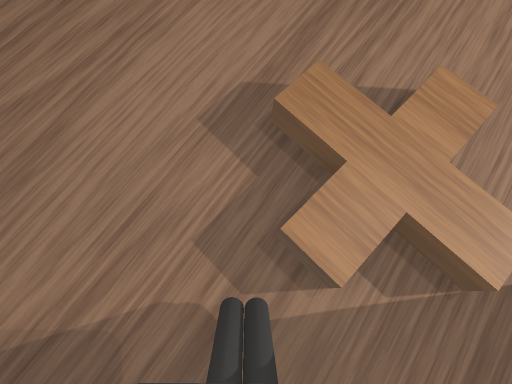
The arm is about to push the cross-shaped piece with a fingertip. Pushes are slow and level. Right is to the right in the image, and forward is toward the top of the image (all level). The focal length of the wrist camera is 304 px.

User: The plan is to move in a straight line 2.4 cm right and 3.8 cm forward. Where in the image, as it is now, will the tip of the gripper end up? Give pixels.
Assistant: [312, 206]

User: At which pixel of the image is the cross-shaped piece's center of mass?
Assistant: [388, 170]

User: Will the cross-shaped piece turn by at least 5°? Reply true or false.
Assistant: true

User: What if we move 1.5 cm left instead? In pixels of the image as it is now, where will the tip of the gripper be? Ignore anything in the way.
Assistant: [196, 321]

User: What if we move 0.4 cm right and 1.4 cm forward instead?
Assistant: [256, 276]
